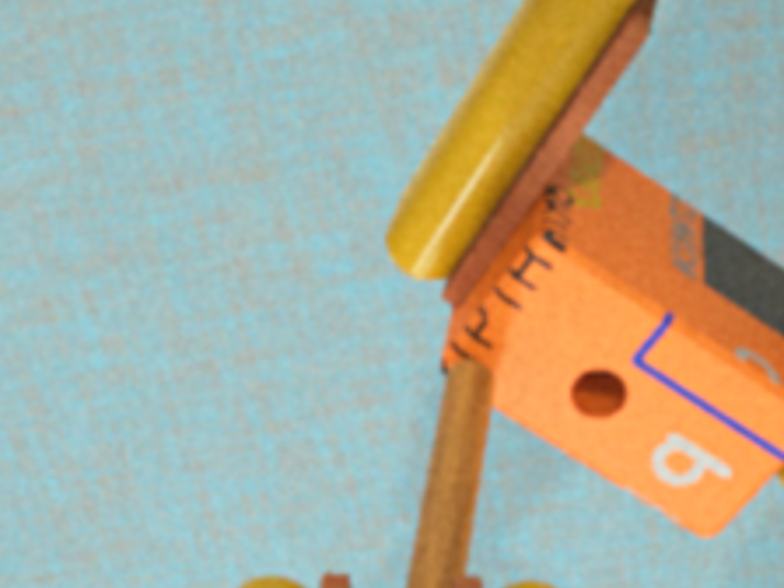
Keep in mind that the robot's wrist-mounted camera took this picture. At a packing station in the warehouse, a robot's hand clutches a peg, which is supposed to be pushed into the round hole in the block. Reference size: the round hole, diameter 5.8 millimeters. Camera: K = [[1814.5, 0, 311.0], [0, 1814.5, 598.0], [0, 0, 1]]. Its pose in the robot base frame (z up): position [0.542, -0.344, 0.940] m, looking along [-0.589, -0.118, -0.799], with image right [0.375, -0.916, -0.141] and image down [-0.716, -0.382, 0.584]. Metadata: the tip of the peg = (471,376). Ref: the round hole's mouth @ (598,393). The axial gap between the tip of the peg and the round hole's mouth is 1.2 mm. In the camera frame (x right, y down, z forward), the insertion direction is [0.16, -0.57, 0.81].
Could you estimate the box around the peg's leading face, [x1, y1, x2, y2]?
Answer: [453, 361, 488, 391]
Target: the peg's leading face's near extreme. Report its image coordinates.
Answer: (472,361)
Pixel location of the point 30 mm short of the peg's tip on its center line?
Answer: (439,561)
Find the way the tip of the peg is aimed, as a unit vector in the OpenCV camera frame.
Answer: [0.16, -0.64, 0.75]
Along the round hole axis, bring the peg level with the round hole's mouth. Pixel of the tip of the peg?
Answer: (472,371)
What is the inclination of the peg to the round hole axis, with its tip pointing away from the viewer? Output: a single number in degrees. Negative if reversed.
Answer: -5.4
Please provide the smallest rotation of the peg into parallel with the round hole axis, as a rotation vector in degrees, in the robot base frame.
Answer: [-2, 5, 0]
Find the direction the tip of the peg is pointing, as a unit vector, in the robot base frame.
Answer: [0.08, 0.01, -1.00]
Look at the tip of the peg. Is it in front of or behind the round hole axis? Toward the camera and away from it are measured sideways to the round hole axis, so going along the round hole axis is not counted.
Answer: In front
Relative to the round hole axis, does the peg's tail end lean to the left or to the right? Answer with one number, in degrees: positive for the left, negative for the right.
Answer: 0.0
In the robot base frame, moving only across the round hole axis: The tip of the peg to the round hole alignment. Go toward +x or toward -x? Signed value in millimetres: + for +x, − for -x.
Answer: 4
